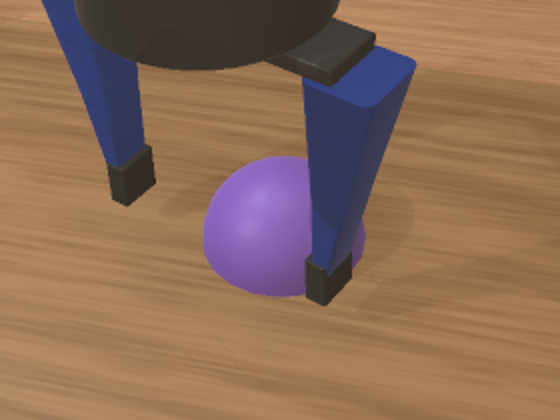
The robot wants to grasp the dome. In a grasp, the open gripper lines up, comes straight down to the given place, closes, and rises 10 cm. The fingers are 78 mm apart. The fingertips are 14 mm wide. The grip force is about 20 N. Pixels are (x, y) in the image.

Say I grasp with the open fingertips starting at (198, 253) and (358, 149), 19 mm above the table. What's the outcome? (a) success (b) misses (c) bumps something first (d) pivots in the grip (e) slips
e
